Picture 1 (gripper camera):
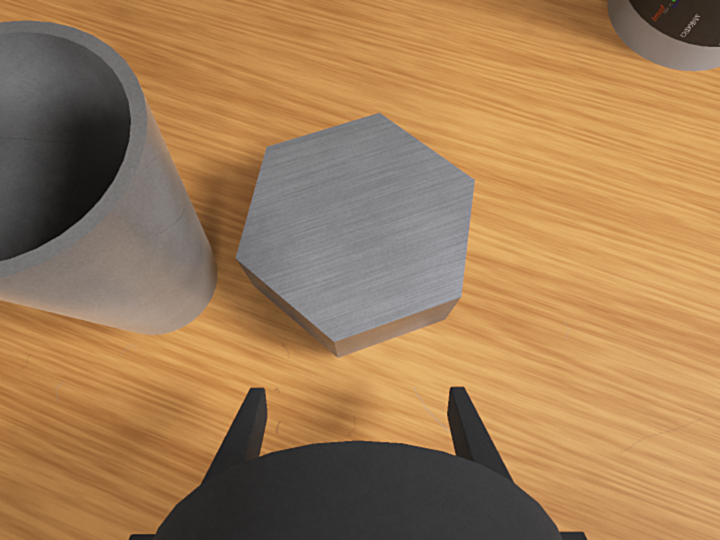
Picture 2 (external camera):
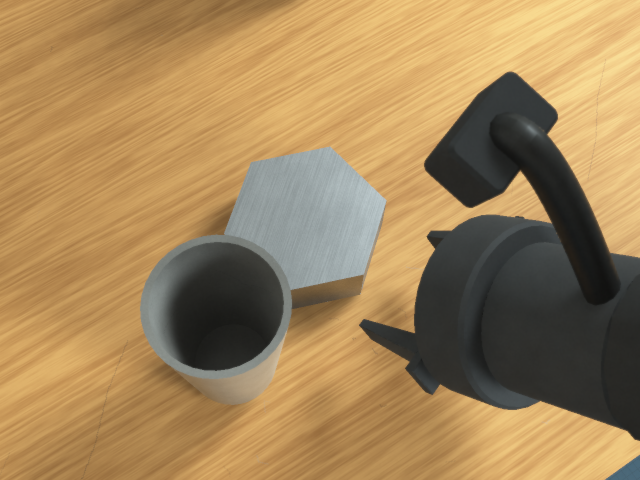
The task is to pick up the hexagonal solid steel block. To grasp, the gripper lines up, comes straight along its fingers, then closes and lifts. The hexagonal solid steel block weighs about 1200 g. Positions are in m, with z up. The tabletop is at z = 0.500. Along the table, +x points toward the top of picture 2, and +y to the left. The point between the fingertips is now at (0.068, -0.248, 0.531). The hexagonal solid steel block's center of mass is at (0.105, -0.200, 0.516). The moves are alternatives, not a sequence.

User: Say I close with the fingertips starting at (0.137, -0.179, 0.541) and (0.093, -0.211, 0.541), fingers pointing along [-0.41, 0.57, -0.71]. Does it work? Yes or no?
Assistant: No

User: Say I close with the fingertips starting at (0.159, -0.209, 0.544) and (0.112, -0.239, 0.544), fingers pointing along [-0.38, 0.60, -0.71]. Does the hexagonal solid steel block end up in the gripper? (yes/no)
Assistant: no

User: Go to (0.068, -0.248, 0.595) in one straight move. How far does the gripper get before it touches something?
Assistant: All the way
